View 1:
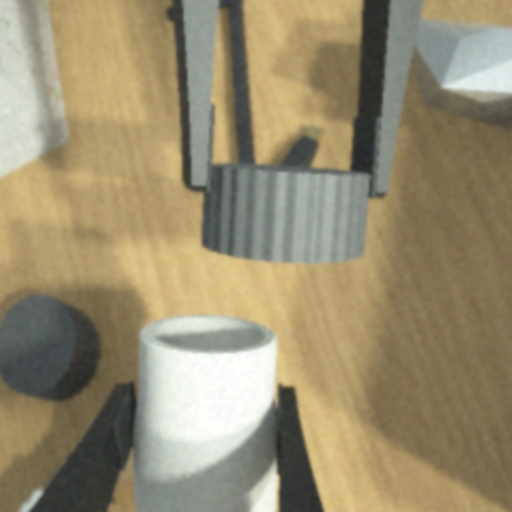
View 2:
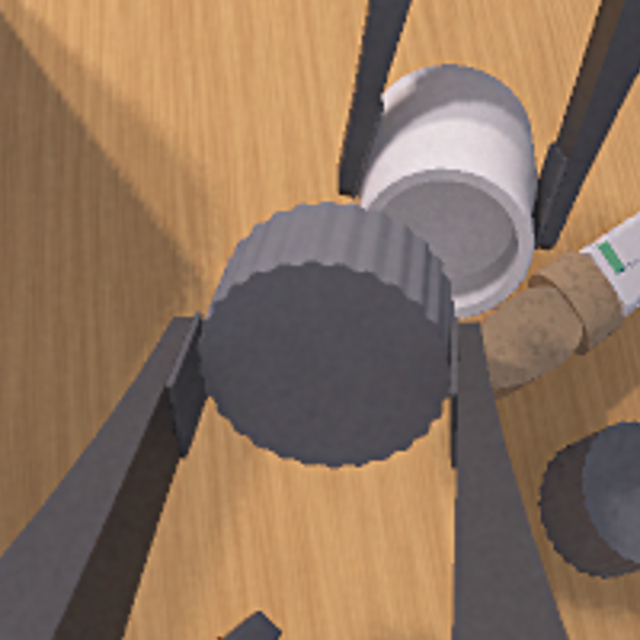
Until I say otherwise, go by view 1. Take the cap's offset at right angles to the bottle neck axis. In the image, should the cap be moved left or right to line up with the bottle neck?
Left
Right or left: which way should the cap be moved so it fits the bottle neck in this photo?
left
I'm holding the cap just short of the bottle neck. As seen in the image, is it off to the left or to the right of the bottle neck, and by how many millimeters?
To the right, 14.1 mm
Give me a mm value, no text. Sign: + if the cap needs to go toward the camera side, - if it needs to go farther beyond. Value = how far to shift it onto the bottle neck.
3.6
